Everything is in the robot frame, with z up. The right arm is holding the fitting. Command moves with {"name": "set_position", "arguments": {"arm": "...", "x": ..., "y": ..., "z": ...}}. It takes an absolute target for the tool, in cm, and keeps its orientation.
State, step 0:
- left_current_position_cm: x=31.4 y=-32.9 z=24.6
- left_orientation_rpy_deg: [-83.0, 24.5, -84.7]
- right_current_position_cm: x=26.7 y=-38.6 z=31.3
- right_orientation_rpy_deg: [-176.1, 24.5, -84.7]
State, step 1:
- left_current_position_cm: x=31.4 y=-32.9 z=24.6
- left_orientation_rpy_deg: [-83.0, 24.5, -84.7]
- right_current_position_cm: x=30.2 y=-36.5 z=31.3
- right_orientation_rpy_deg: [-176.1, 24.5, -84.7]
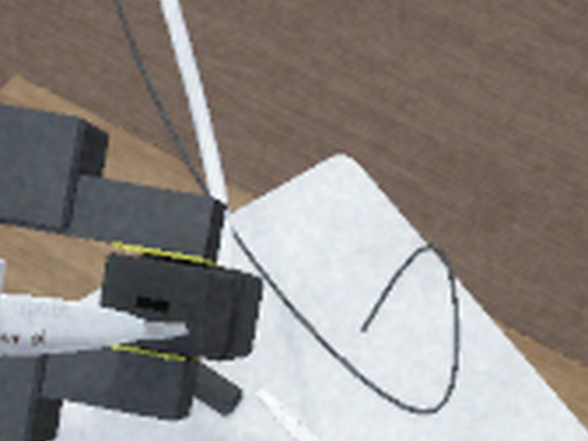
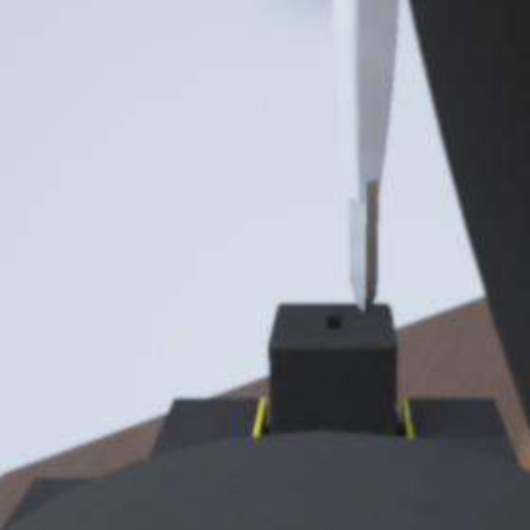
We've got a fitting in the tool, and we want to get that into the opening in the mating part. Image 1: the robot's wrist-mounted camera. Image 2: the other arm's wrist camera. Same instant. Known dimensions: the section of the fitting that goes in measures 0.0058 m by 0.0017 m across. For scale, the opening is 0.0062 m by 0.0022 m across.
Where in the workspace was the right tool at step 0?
x=26.7 y=-38.6 z=31.3
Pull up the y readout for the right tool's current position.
-36.5
